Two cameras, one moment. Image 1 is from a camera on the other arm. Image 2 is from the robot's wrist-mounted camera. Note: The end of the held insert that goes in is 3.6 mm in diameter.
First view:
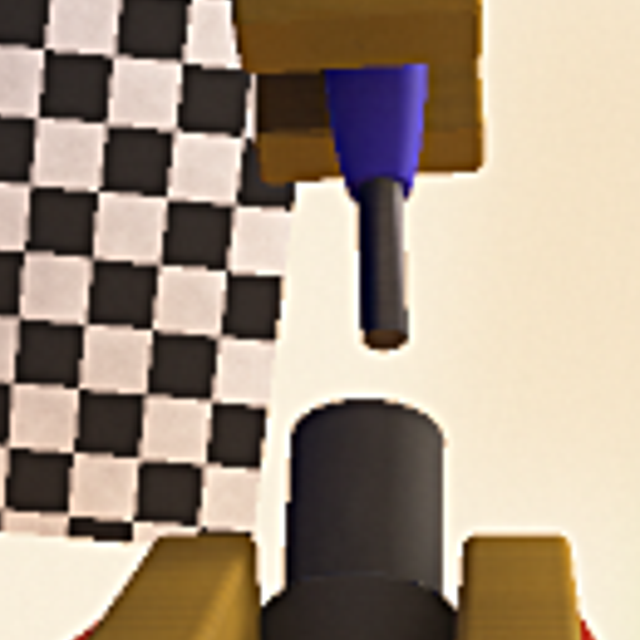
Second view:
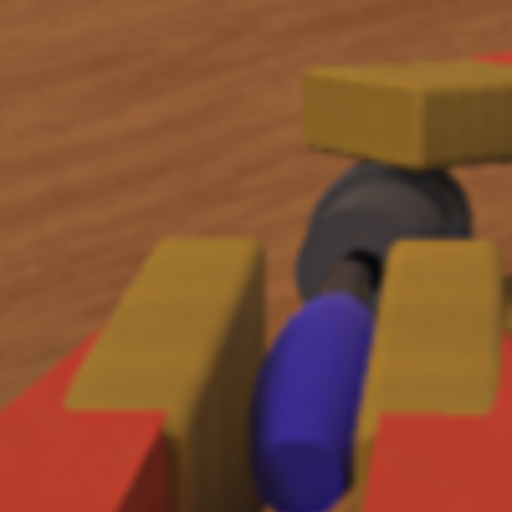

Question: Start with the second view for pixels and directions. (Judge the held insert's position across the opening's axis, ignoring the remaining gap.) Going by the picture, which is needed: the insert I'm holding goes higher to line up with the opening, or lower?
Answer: lower
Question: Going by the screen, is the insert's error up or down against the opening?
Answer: The error is up on the screen.
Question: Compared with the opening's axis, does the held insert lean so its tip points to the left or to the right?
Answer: left
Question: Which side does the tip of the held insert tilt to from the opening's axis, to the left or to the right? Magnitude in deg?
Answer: 5° left
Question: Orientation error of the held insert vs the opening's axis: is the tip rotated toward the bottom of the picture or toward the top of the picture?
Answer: up
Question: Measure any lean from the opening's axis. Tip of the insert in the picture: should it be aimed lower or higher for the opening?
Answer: lower
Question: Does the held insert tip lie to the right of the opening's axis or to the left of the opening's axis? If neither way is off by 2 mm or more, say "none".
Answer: none
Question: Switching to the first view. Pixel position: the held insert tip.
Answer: x=384, y=340
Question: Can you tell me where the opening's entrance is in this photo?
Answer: x=367, y=439
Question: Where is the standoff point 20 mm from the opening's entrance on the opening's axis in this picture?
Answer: x=376, y=220
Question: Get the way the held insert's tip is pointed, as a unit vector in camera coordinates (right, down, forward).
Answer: [0.06, 0.94, -0.33]
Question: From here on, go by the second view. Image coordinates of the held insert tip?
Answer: x=348, y=281
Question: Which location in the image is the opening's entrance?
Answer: x=362, y=274
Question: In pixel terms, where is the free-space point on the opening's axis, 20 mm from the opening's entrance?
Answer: x=324, y=324
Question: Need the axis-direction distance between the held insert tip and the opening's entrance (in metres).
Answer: 0.009
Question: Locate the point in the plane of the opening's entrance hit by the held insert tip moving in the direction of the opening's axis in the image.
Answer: x=363, y=261
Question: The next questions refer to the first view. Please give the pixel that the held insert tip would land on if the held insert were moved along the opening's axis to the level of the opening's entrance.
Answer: x=381, y=438
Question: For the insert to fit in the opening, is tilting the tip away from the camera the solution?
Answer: No
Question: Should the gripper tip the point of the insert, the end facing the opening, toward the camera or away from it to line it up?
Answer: Toward the camera
